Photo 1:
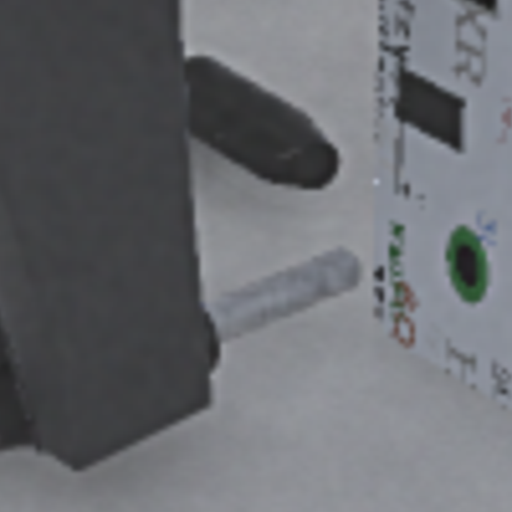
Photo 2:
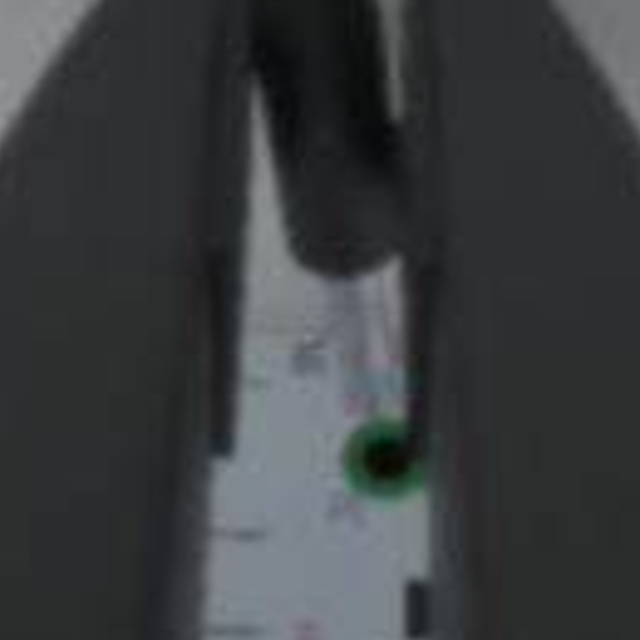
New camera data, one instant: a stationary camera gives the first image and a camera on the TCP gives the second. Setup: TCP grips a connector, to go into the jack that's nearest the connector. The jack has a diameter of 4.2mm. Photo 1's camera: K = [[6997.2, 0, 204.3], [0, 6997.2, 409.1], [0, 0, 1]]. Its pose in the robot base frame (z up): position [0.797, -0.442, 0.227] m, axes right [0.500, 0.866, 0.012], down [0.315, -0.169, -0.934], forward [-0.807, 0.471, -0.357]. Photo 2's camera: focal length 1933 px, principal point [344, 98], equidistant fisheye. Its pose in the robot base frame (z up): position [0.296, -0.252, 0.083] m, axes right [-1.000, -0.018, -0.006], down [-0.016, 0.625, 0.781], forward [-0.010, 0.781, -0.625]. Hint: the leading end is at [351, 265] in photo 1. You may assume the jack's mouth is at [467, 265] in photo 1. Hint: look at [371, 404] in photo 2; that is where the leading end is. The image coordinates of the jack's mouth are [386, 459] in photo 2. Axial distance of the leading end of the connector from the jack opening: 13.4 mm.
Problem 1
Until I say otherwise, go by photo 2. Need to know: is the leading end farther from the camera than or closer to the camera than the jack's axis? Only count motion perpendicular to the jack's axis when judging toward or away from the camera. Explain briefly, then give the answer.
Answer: Photo 2: leading end at [371, 404], jack at [386, 459]
Photo 1: leading end at [351, 265], jack at [467, 265]
Let g be the gap along the axis, d the offset away from photo 2's camera, and s the offset to the right in photo 2
s ≈ -1.4 mm
In photo 2 it looks 3.8 mm out along the axis: 0.47 g + 0.88 d + 0.01 s = 3.8
In photo 1 it looks 10.3 mm out along the axis: 0.86 g + 0.23 d + 0.45 s = 10.3
Solving: g = 13.5 mm, d = -2.9 mm
So: closer

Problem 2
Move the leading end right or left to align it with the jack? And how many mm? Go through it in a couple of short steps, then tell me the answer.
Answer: Leading end at [371, 404], jack at [386, 459]
Gap along the axis ≈ 13.4 mm
Pushed straight in, it lands at [366, 490]
Its miss has a component of 18.1 px left
Scale that way ≈ 12.91 px/mm
Offset = 18.1 / 12.91 = 1.4 mm
So: 1.4 mm right

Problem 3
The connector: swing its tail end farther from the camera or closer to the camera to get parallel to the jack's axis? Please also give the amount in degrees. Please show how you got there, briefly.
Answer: If it were straight, the connector would be seen about 30° from end-on
It's seen about 38° from end-on
Its tail end leans 38 - 30 = 8° farther from the camera, so its leading end points closer to the camera
So: 8 degrees closer
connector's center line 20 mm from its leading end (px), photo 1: [174, 339]
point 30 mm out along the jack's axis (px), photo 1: [182, 318]
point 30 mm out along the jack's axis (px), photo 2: [403, 242]
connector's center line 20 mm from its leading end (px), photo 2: [343, 212]
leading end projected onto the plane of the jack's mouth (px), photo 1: [477, 242]

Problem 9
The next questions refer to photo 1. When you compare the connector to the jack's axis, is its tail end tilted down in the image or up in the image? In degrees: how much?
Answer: 10 degrees down

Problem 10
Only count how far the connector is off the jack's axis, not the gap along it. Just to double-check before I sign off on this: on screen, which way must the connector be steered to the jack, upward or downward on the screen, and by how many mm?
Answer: Downward, 1.9 mm

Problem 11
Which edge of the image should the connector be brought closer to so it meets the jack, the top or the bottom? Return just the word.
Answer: bottom
